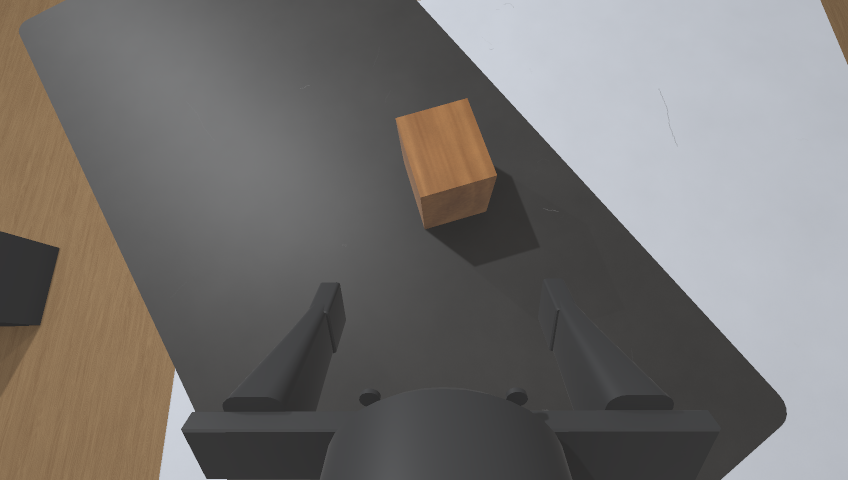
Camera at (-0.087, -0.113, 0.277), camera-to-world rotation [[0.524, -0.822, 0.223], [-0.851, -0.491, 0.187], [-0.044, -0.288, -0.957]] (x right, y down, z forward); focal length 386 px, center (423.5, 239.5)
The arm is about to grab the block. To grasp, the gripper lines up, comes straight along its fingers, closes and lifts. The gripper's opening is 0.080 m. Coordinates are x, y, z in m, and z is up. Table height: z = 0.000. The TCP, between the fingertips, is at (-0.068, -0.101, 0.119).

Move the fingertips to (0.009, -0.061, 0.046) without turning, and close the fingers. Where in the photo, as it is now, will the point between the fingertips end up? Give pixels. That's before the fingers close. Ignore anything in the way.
(449, 181)

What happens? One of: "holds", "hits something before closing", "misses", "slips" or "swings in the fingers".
holds
